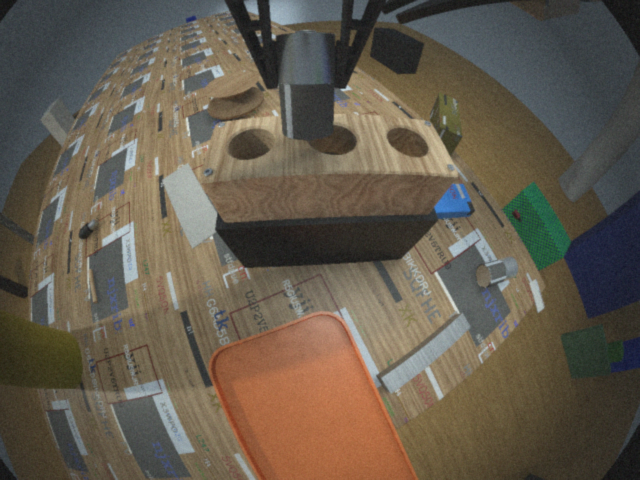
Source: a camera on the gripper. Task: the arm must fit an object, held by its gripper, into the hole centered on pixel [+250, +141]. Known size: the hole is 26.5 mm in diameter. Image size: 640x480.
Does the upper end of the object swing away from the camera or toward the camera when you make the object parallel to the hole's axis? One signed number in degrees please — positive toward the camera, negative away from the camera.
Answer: +18
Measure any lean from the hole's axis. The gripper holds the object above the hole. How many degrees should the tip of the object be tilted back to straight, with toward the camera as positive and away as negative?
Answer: -18°
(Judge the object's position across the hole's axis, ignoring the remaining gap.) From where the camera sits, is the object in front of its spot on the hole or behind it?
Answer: in front
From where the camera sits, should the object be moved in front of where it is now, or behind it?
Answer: behind
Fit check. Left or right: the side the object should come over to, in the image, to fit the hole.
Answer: Left
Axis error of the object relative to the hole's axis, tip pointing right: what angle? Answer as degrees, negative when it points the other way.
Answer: -2
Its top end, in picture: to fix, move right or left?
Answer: left
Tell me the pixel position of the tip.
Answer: (307, 131)
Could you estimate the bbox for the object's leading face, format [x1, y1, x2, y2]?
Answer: [282, 123, 333, 140]
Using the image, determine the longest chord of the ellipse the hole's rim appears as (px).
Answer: 48 px
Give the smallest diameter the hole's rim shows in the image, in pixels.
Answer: 29 px
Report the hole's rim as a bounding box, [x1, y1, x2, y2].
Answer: [227, 126, 274, 158]
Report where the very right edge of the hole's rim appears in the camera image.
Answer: (274, 137)
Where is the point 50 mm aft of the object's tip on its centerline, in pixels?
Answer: (305, 33)
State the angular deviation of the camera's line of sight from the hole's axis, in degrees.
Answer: 50 deg
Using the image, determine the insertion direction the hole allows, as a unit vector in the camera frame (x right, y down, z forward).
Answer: [0.00, 0.42, 0.91]
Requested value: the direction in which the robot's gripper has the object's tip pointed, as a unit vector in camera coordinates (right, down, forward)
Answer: [0.02, 0.67, 0.74]
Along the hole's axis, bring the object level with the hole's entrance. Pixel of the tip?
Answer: (307, 141)
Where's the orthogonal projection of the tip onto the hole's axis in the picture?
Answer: (248, 131)
